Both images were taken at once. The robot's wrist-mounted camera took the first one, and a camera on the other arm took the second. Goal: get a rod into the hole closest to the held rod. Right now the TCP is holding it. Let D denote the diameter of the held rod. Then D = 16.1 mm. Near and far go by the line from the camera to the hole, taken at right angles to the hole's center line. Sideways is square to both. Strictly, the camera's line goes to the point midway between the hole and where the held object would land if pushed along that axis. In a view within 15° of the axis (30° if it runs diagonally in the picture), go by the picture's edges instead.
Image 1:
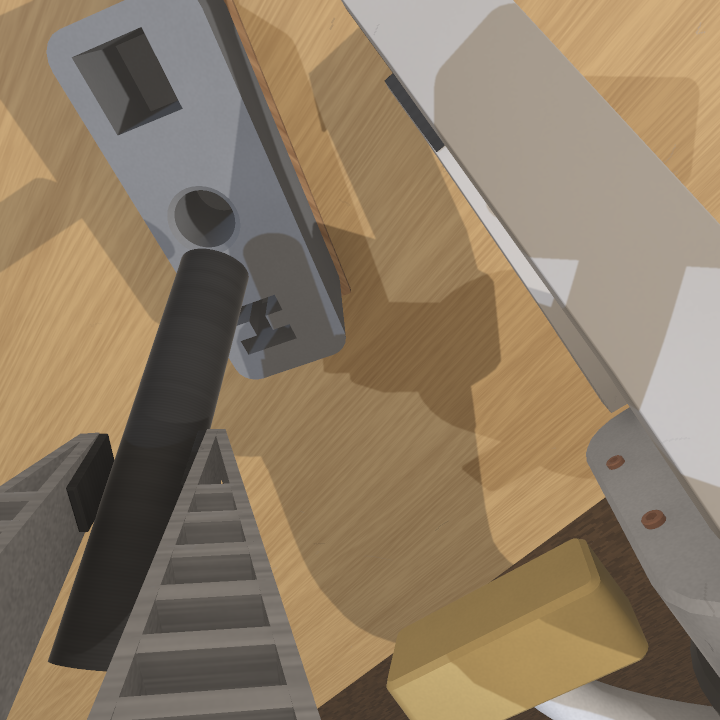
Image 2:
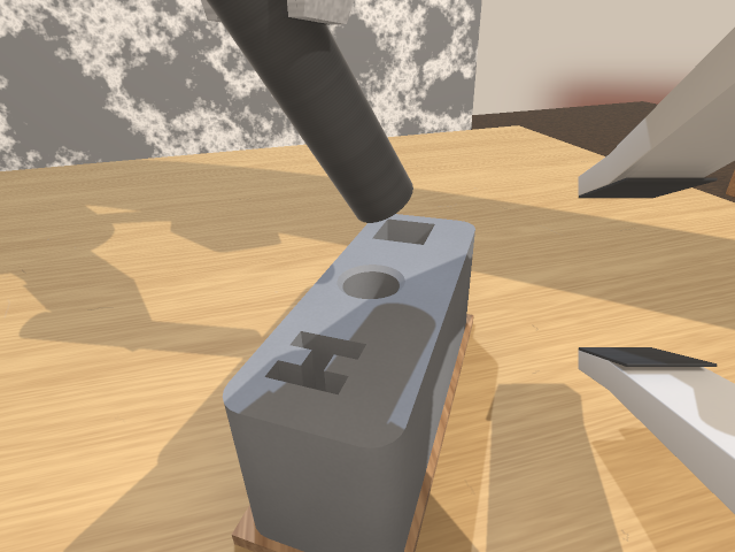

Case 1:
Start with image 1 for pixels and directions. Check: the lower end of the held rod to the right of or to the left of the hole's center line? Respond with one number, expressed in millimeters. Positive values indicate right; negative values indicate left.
6.9
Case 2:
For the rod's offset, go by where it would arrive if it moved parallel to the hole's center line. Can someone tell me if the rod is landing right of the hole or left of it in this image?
It's landing right of it.
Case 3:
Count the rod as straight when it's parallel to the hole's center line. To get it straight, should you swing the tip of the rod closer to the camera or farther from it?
farther
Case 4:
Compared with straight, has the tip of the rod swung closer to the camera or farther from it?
closer
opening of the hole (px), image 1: (204, 221)
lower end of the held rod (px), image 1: (215, 269)
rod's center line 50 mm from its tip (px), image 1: (155, 476)
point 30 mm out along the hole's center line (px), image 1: (182, 267)
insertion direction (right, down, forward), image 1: [-0.08, -0.56, 0.82]
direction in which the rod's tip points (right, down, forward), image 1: [0.11, -0.89, 0.45]
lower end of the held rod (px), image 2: (383, 199)
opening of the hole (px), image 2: (371, 280)
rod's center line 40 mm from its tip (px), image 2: (291, 49)
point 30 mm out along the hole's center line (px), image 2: (368, 179)
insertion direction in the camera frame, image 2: [0.03, 0.87, 0.50]
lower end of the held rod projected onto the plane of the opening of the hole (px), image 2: (384, 291)
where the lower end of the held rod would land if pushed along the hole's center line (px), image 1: (229, 229)
